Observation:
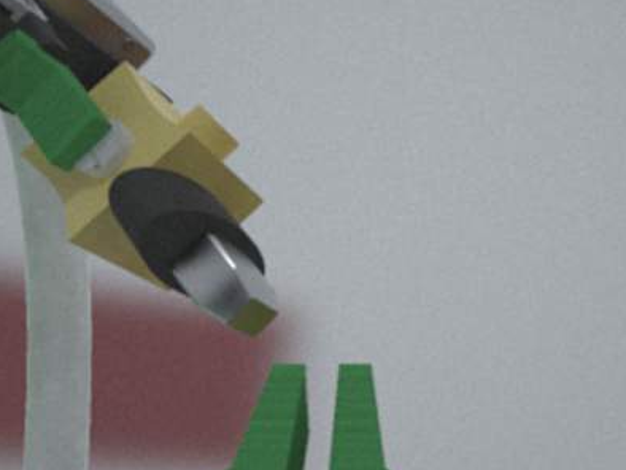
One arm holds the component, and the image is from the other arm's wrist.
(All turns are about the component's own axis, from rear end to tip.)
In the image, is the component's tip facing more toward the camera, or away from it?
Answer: toward
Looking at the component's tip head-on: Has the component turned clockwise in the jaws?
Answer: yes
